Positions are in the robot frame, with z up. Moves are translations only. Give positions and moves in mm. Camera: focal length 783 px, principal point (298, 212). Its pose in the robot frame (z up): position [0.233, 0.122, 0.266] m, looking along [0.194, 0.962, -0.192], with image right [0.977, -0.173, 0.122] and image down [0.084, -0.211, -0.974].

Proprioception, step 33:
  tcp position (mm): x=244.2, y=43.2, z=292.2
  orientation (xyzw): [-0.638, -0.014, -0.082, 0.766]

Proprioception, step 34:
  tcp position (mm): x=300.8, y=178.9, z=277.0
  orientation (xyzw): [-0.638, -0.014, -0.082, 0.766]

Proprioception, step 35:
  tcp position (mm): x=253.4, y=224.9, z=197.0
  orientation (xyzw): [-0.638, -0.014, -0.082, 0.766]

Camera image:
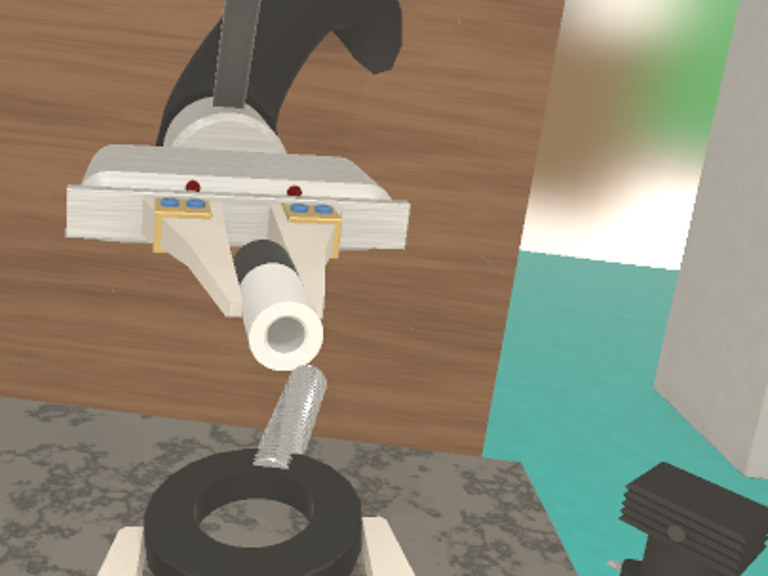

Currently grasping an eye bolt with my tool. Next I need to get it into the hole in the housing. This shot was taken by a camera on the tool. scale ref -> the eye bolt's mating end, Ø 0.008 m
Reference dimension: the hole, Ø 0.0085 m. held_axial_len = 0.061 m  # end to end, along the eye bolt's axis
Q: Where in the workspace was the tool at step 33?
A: x=244.2, y=43.2, z=292.2
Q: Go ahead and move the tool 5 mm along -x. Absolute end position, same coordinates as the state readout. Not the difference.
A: x=248.4, y=224.9, z=197.0
